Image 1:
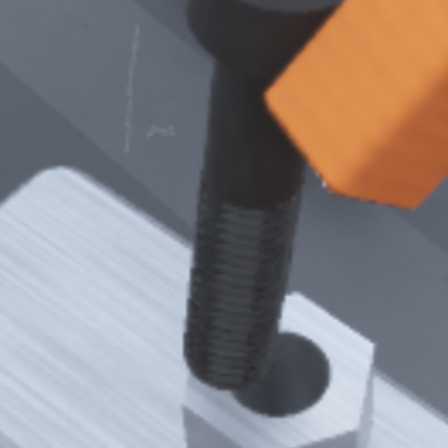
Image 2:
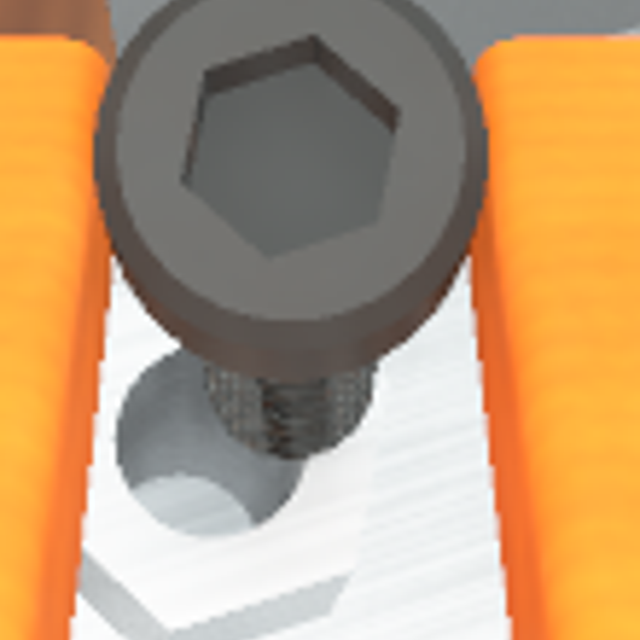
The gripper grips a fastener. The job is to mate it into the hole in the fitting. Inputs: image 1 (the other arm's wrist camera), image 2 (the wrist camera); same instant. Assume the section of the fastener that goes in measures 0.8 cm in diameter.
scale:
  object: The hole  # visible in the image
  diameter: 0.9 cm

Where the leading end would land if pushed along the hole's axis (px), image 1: [228, 358]
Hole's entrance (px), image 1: [278, 373]
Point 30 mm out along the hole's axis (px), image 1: [267, 140]
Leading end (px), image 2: [290, 375]
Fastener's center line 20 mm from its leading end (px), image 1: [247, 211]
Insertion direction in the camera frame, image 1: [0.07, 0.52, 0.85]
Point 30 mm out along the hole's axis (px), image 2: [260, 262]
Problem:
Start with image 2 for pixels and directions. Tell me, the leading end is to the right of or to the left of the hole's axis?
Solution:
Right
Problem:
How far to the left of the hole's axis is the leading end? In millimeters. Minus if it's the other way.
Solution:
-4
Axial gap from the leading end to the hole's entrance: 1 mm
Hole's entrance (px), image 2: [211, 439]
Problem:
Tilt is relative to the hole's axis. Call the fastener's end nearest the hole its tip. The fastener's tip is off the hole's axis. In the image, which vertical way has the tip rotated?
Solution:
Up
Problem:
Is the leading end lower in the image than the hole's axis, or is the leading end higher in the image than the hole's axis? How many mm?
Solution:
3 mm higher
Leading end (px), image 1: [227, 354]
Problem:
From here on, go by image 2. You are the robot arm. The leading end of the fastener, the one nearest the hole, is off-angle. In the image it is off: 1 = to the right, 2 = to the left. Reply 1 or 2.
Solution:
1
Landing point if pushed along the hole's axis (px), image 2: [289, 378]
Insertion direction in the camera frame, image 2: [-0.08, 0.44, 0.90]
